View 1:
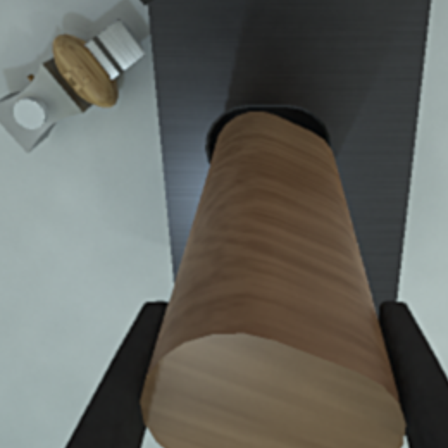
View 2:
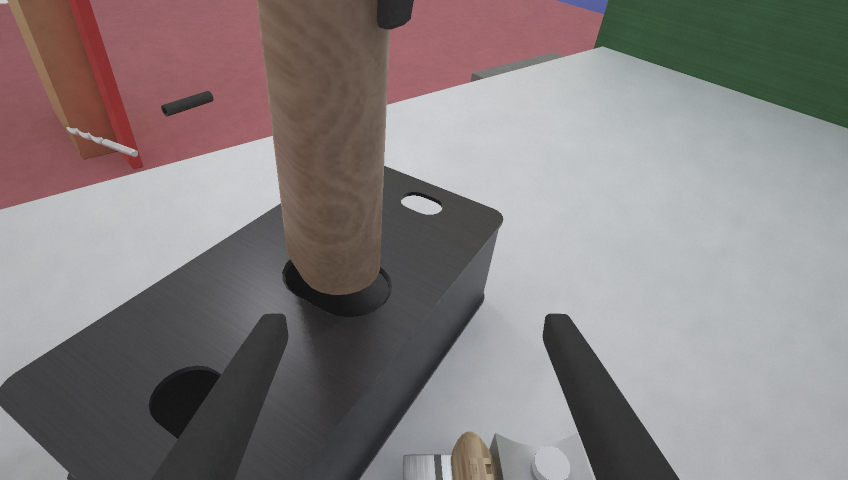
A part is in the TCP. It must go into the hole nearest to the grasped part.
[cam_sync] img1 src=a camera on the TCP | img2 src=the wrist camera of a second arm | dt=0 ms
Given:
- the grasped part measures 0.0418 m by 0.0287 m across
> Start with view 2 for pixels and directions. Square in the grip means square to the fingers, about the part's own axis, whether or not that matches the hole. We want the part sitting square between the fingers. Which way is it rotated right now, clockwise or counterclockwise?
Right now it's rotated clockwise, by 25°.
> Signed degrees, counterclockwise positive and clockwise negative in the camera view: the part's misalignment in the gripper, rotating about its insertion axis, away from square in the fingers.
-25°
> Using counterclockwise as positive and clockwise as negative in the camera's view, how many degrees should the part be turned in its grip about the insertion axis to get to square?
+25°
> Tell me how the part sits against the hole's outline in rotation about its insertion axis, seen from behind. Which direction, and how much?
Clockwise, 25 degrees
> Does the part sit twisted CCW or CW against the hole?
It sits twisted 25° CW.
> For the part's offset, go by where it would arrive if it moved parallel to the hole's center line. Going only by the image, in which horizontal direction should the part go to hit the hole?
Rightward
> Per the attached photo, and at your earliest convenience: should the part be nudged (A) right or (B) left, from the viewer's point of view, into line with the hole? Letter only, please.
A
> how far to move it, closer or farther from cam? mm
closer, 3 mm
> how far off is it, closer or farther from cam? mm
farther, 3 mm
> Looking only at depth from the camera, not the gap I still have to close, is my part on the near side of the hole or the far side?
It's on the far side.
